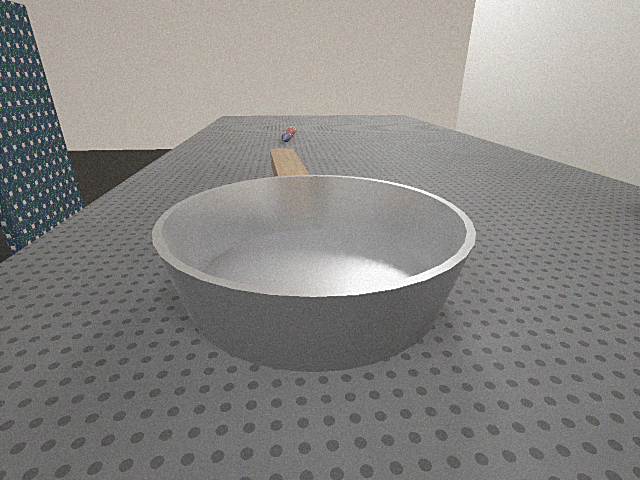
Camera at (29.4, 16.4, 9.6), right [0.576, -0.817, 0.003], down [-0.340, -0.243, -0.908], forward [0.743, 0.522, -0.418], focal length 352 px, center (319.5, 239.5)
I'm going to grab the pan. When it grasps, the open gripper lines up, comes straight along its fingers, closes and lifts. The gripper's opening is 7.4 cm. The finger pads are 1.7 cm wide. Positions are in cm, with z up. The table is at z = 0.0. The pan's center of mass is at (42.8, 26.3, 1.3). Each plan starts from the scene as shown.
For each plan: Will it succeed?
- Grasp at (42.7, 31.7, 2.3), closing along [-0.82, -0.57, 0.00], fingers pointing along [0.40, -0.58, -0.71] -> No
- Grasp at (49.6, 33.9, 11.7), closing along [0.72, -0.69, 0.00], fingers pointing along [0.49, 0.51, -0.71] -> No
